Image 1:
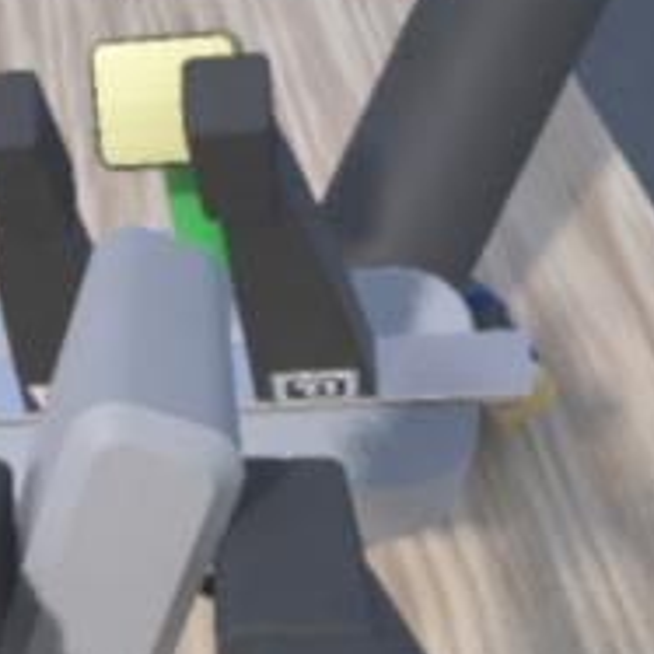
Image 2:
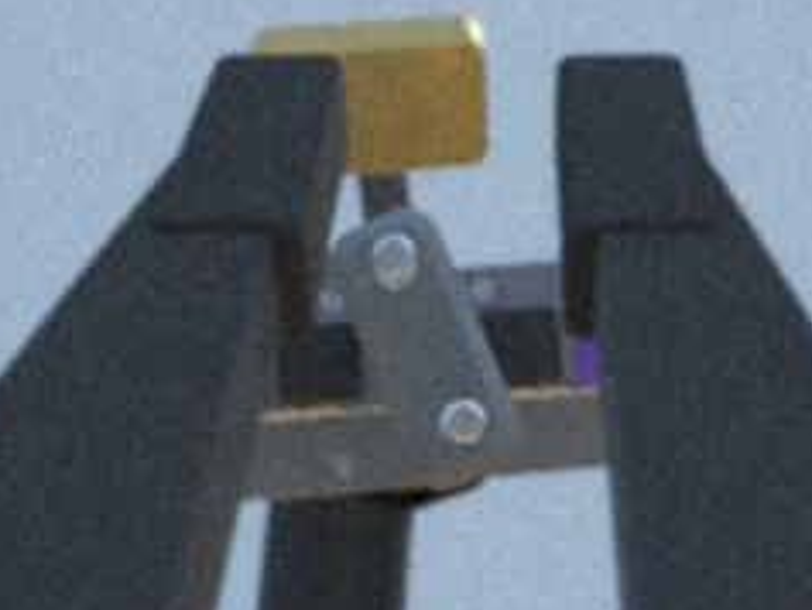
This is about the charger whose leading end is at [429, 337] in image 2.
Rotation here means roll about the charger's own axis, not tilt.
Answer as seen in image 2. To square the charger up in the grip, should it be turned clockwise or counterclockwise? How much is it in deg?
Clockwise, 19°

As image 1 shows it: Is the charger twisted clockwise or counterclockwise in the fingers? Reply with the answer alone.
Clockwise

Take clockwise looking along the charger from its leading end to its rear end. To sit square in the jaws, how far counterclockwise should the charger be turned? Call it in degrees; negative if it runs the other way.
-19
